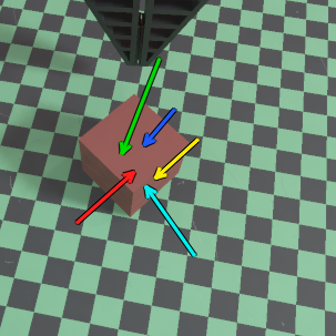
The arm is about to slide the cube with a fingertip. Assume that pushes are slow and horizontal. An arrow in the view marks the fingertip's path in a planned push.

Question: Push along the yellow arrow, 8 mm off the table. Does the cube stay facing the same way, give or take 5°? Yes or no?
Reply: No
